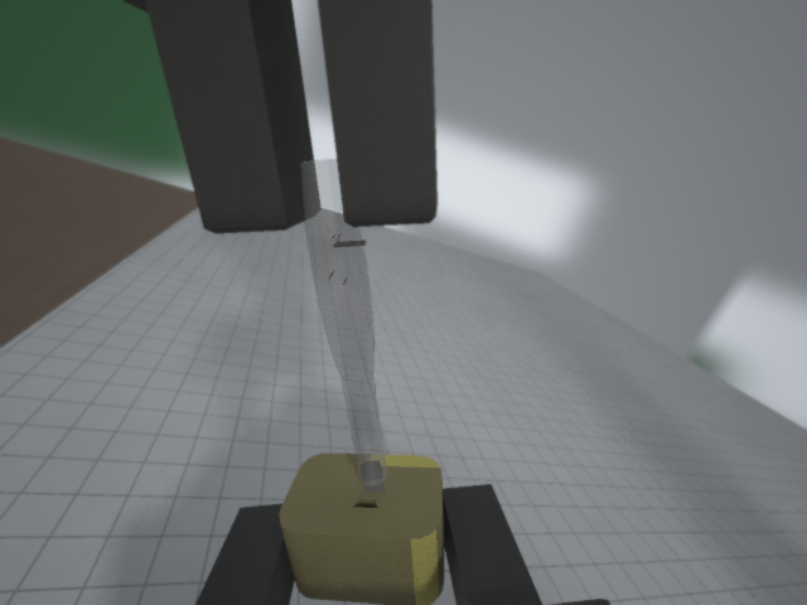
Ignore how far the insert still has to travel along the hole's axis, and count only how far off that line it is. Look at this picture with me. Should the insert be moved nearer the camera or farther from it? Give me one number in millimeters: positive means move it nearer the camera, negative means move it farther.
+1.1 mm

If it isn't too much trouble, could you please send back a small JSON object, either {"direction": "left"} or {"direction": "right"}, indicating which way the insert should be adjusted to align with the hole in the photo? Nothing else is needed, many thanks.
{"direction": "left"}

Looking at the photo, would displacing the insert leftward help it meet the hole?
Yes

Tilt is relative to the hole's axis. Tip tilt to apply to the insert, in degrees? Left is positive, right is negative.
+2°
